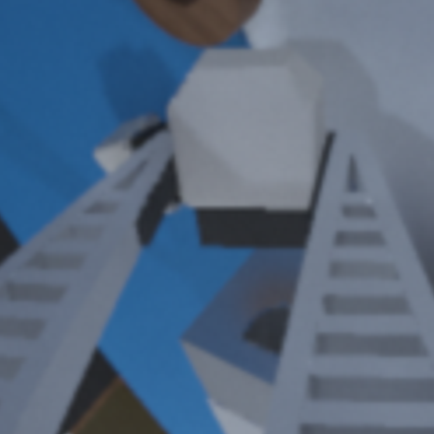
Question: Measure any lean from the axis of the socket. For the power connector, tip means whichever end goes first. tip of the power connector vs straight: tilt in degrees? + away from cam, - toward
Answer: -10°
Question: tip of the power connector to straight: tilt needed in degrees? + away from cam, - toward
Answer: +10°
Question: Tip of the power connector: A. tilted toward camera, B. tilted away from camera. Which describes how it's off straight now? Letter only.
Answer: A
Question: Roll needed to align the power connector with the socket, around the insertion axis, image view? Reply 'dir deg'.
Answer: cw 29
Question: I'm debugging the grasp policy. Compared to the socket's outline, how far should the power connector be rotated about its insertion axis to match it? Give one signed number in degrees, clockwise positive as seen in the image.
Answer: 29°
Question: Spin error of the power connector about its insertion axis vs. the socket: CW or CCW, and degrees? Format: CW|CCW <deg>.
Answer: CCW 29
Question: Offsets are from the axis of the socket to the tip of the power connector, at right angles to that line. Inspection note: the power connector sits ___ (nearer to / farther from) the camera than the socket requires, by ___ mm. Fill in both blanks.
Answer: Farther from, 4 mm
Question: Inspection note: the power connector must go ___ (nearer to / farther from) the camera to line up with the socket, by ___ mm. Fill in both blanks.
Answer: Nearer to, 4 mm
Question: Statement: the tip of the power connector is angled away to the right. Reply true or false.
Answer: false
